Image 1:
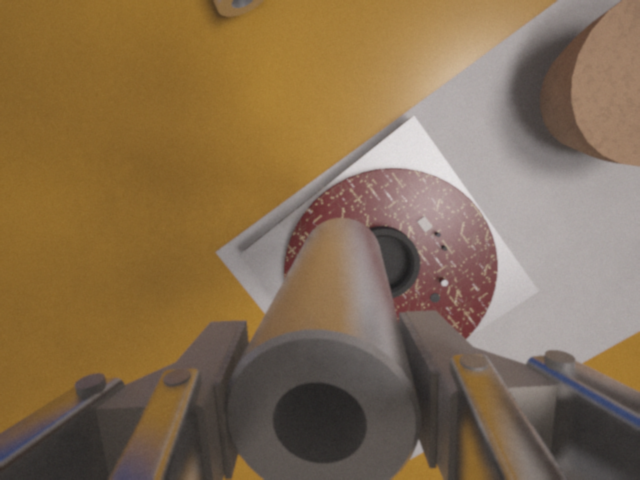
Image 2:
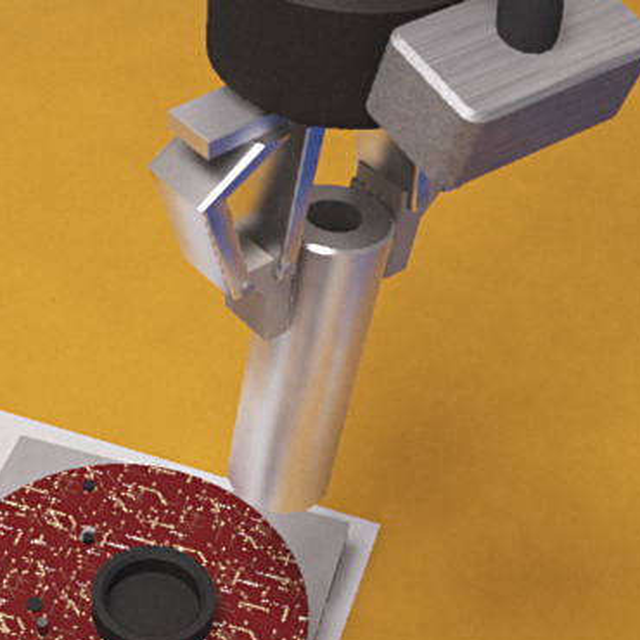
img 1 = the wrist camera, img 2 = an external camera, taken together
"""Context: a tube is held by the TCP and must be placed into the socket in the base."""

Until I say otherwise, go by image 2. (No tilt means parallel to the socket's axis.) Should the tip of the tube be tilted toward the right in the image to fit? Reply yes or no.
yes
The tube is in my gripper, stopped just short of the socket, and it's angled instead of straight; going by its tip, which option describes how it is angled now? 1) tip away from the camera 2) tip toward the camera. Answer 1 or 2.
2
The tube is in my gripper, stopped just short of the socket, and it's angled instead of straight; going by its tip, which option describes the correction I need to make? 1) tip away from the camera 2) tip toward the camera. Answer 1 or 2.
1
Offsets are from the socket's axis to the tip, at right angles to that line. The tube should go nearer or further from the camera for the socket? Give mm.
Further, 2 mm.
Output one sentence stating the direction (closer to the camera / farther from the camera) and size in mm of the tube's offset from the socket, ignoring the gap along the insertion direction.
The tube is 2 mm closer to the camera.
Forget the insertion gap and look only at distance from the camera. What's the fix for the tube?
Move it away from the camera.
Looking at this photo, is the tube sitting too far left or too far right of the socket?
It's sitting too far right.
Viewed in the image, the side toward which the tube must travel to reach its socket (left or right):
Left
